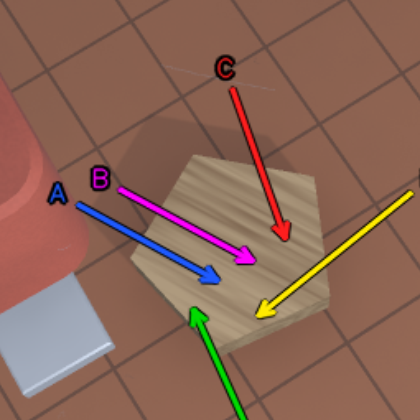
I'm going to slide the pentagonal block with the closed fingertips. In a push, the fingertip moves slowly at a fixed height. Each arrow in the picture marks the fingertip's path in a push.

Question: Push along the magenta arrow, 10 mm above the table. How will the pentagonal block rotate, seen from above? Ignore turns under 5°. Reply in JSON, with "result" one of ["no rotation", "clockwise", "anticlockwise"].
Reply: {"result": "no rotation"}
